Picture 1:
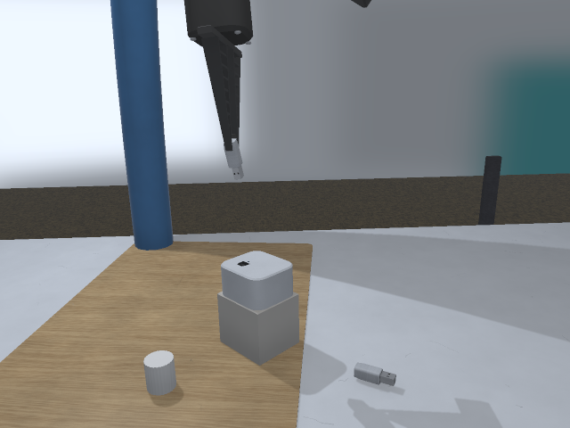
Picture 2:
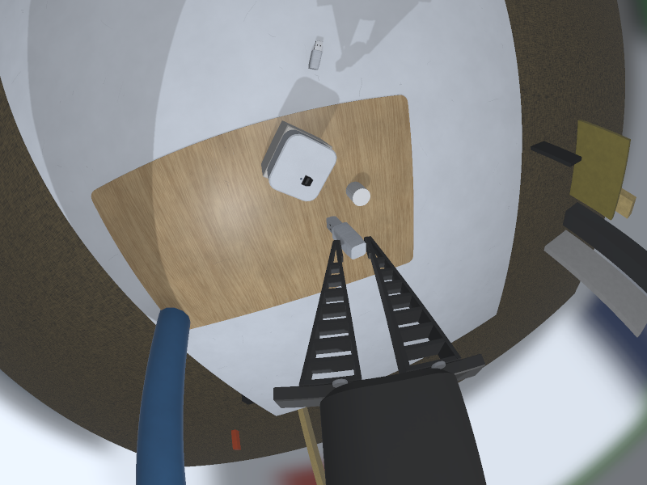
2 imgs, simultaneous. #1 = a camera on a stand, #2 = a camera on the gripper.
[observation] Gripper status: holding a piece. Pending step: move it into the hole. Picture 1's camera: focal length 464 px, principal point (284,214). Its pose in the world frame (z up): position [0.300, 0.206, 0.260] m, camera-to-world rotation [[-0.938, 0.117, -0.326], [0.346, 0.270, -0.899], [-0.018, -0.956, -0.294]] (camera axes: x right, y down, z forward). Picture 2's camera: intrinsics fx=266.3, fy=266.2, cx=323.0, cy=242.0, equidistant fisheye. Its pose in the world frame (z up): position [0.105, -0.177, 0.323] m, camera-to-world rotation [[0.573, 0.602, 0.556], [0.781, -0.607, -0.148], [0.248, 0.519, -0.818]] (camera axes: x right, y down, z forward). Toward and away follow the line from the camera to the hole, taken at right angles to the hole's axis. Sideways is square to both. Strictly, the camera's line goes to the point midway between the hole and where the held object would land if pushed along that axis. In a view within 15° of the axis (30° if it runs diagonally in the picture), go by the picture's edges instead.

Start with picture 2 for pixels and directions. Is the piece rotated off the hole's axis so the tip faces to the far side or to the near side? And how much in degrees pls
near side, 11.2°
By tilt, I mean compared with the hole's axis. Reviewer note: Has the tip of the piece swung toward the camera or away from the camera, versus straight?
The tip has swung 11.2° toward the camera.
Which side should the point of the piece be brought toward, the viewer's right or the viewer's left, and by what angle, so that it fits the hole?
The viewer's right, 8.0°
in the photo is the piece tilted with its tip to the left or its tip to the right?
left
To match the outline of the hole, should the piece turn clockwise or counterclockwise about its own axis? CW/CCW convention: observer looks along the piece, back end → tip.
clockwise
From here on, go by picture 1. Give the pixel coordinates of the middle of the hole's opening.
(243,263)
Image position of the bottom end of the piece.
(238,177)
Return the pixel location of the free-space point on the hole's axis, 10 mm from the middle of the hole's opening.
(242,254)
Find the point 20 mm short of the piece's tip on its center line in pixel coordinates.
(233,157)
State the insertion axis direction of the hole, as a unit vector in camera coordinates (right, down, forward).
[0.02, 0.96, 0.29]
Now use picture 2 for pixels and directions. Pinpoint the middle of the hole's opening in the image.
(307,181)
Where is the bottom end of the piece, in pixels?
(331,221)
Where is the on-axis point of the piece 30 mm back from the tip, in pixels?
(354,246)
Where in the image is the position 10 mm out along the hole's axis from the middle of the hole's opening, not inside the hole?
(309,184)
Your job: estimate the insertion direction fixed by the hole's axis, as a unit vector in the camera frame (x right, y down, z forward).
[-0.25, -0.52, 0.82]
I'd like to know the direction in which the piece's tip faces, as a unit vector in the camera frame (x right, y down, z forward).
[-0.45, -0.56, 0.69]
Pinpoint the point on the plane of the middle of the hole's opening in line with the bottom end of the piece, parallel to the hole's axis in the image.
(307,181)
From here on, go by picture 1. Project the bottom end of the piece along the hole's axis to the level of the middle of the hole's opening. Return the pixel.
(242,263)
